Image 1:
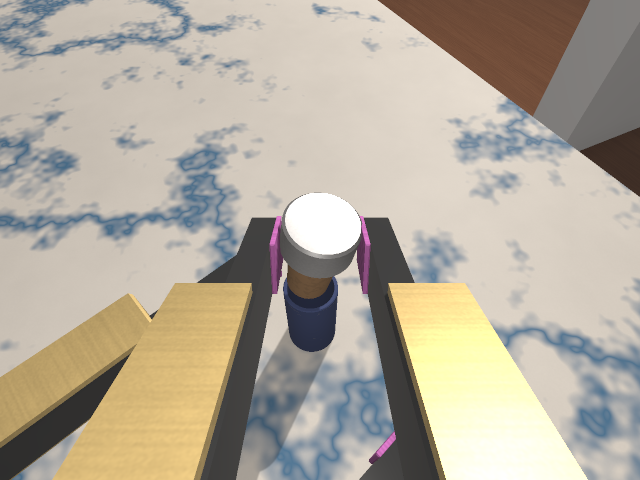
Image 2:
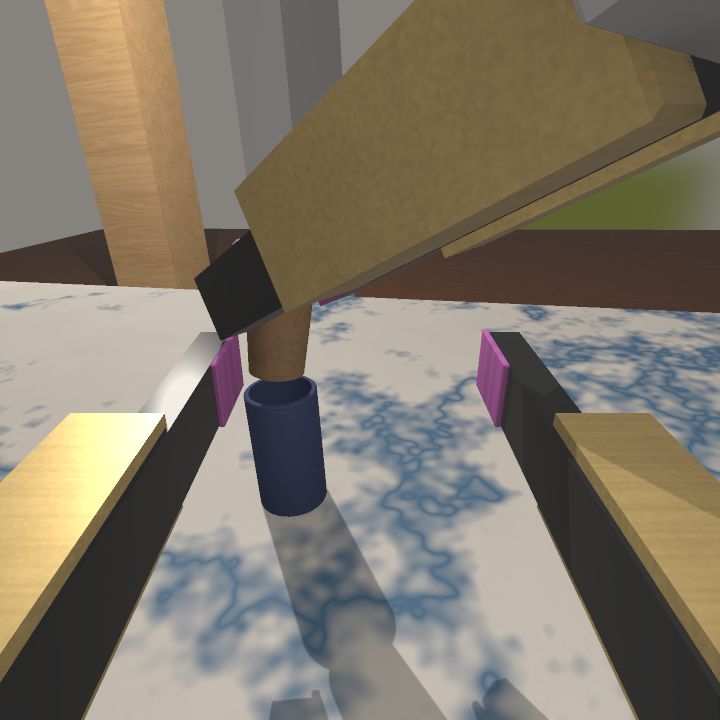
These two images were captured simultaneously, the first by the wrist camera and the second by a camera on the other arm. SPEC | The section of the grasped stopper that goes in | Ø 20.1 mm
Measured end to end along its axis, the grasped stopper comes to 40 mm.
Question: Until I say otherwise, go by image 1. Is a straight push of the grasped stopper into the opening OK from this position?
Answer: No. Tilt the grasped stopper's back end 9 deg left and 3 deg to the far side, pivoting on its tip. Shift the grasped stopper 1 mm right and 1 mm to the far side. Then push it straight in.
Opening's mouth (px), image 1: (310, 287)
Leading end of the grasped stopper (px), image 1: (307, 279)
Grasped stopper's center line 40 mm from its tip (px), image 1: (323, 222)
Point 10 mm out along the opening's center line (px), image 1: (310, 274)
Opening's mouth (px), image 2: (280, 389)
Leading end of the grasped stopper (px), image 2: (276, 370)
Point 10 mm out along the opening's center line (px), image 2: (276, 361)
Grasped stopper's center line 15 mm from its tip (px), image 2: (278, 326)
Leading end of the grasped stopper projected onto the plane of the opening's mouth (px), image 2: (279, 391)
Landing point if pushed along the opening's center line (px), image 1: (308, 288)
